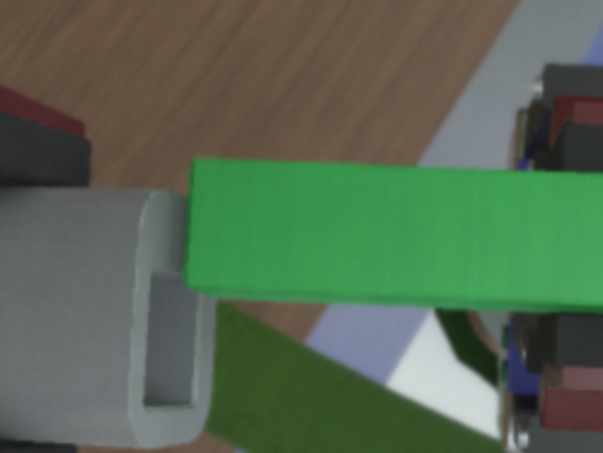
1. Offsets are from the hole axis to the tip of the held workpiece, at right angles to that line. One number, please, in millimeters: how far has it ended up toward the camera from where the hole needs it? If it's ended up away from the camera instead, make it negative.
-4 mm

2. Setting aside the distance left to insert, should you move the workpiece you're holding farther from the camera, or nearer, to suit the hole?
Nearer

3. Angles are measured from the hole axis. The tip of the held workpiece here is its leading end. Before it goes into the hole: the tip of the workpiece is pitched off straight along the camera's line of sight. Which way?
Toward the lens

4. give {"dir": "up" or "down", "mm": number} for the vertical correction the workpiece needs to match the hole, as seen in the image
{"dir": "down", "mm": 16}

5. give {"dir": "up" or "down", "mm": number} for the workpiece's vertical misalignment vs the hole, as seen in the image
{"dir": "up", "mm": 16}
